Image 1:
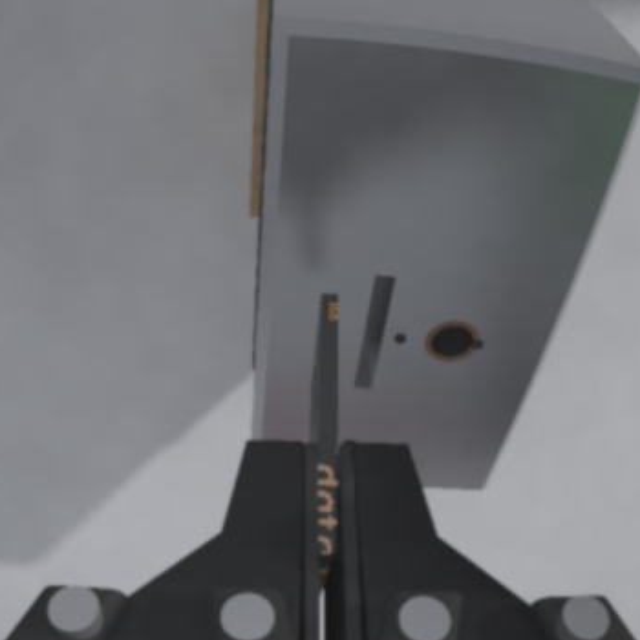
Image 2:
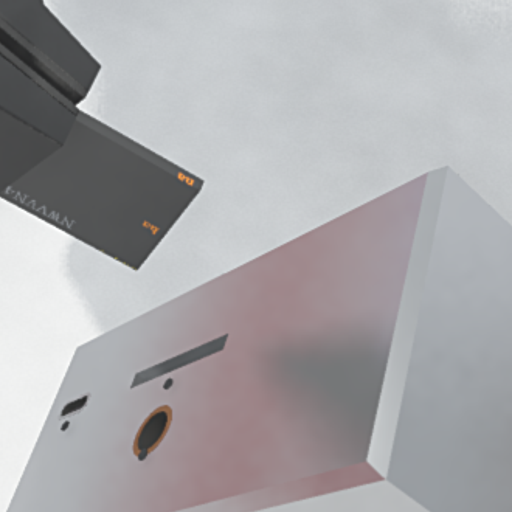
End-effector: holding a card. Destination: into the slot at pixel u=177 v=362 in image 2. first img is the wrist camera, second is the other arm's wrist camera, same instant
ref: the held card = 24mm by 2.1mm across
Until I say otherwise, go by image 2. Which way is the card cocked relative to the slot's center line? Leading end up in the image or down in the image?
up
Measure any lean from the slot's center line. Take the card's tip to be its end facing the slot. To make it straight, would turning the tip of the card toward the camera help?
No
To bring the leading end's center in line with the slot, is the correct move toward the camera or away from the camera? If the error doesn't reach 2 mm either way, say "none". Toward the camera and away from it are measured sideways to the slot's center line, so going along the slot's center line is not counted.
away
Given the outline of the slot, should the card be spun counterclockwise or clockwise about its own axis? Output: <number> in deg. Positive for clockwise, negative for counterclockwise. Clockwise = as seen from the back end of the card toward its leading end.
+2
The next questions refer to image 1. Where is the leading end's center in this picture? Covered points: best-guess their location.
(323, 343)
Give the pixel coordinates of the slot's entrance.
(373, 335)
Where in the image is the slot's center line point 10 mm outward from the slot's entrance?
(378, 381)
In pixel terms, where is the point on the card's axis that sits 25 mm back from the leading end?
(319, 523)
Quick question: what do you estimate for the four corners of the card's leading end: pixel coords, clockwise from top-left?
(321, 291), (338, 292), (325, 386), (310, 385)
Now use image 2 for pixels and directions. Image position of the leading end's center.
(169, 228)
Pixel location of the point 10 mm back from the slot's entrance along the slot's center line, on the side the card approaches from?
(130, 329)
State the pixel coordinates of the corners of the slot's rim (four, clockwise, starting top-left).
(135, 373), (228, 333), (223, 349), (129, 388)
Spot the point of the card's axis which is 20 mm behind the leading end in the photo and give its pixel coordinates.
(53, 164)
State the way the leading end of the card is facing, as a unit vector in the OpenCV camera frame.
[0.86, 0.47, 0.21]
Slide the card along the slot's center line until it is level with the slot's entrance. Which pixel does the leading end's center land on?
(246, 289)
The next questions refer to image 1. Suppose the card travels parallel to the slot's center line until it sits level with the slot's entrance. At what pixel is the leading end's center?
(319, 265)
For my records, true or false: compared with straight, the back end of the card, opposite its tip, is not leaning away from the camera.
False
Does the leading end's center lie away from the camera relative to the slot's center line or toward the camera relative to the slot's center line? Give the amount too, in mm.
toward, 15 mm
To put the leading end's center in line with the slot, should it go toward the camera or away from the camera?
away
